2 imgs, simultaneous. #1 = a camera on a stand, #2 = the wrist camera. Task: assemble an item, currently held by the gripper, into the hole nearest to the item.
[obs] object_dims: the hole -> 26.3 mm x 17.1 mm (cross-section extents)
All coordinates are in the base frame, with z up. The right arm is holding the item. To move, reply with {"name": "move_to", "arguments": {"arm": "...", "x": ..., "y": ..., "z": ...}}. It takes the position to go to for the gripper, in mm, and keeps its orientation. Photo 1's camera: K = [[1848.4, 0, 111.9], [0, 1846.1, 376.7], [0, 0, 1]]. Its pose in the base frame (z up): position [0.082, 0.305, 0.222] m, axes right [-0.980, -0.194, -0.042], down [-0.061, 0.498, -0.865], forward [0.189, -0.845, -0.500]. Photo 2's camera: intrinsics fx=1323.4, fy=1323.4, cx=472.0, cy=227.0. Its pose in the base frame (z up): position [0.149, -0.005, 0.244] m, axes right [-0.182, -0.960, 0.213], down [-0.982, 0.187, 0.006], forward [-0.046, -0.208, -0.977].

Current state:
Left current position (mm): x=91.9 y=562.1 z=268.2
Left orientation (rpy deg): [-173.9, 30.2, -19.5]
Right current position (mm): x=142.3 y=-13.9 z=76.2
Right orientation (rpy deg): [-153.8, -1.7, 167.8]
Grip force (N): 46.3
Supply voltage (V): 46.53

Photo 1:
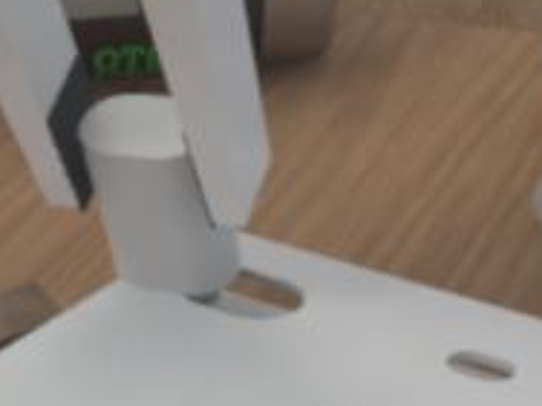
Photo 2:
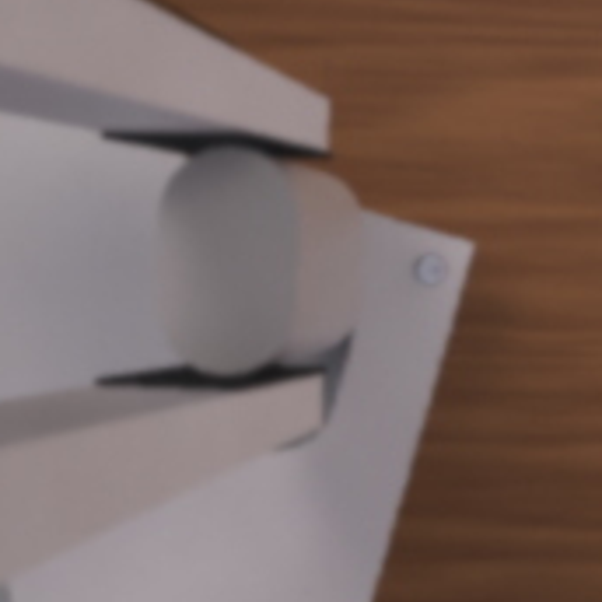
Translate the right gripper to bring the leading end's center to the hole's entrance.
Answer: {"name": "move_to", "arguments": {"arm": "right", "x": 129.0, "y": -8.6, "z": 73.1}}
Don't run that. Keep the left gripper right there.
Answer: {"name": "move_to", "arguments": {"arm": "left", "x": 91.9, "y": 562.1, "z": 268.2}}
